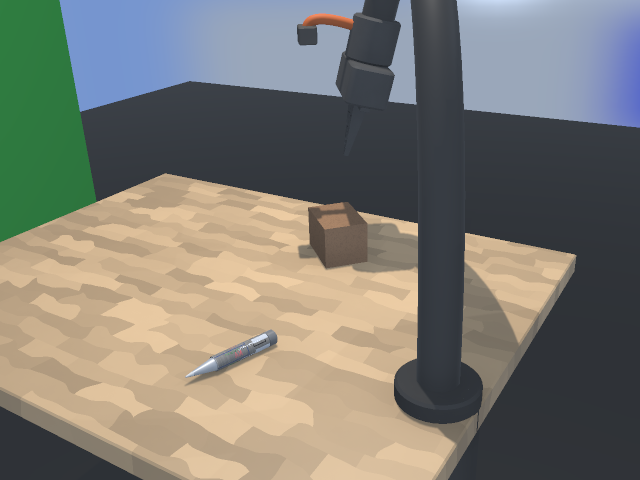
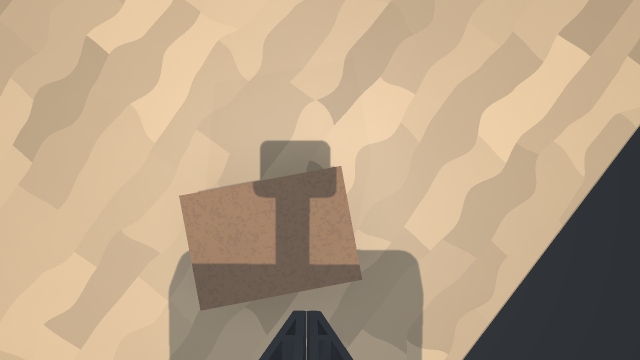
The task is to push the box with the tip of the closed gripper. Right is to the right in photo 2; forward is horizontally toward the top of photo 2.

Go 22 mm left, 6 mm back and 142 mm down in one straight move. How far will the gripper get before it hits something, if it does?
About 86 mm
